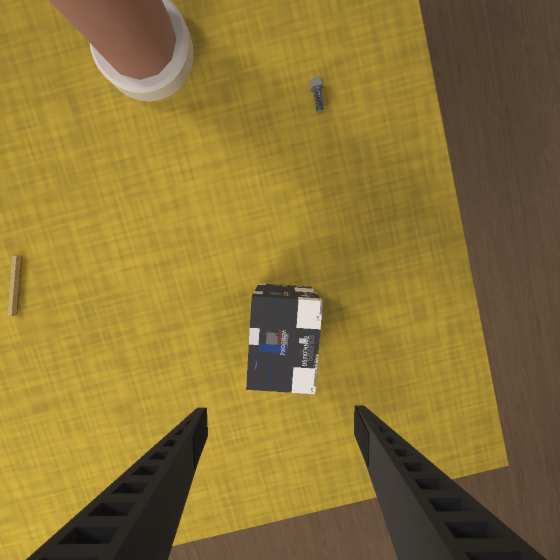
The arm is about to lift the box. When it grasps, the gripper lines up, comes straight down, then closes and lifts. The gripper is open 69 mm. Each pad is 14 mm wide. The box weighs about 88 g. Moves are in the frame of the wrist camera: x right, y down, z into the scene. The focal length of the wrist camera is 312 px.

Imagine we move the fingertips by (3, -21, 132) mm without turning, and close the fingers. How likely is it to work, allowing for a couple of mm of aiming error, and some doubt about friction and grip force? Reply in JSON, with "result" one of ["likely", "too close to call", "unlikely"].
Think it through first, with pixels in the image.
Open fingertips: (245, 330) and (322, 329)
Their height above the table: 50 mm
Way in: clear.
The fingers overlap it by 36 mm from their tips.
Width at the pads: 55 mm
Once gripped, the pads press on it about 5° from head-on.
Weight: about 88 g
Center of mass: (283, 331), 3 mm horizontally from the middle of where it's gripped
The pads can hold that.
Answer: {"result": "likely"}
